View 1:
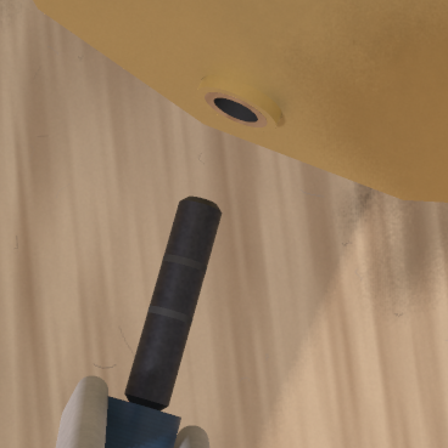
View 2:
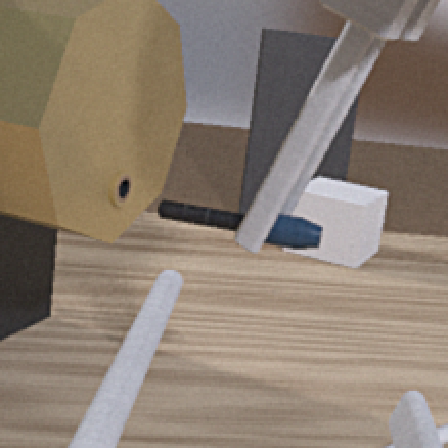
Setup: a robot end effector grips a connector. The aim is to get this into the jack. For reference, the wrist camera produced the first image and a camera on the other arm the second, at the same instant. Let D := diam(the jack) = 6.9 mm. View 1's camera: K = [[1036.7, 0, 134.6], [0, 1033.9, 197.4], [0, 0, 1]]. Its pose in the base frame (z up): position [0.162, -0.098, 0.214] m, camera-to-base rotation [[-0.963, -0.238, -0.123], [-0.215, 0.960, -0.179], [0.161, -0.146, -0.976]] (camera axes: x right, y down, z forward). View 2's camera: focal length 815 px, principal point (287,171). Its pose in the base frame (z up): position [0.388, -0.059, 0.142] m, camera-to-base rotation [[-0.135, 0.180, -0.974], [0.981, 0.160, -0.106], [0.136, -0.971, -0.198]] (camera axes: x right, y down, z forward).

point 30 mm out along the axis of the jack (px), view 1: (144,300)
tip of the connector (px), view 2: (159,208)
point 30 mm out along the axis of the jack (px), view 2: (204,207)
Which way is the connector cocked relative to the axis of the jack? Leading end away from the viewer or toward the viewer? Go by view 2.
toward
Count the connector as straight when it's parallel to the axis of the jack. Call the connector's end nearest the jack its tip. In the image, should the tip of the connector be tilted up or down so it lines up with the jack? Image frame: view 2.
up
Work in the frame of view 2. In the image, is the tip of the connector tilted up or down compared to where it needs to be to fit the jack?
down
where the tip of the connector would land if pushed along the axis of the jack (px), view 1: (239,123)
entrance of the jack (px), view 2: (123,188)
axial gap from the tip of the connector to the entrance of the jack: 13.0 mm
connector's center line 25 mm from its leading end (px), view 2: (232,221)
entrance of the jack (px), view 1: (235,110)
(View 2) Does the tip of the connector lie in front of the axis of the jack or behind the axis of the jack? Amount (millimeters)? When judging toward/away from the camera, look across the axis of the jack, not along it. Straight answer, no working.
behind, 3.1 mm
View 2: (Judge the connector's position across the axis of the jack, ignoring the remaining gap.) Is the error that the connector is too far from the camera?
Yes
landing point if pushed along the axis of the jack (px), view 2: (125,200)
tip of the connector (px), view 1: (202,201)
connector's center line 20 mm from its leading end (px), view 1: (164,336)
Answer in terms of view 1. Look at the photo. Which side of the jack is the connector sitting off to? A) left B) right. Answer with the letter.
B
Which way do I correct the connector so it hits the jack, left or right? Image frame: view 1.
left
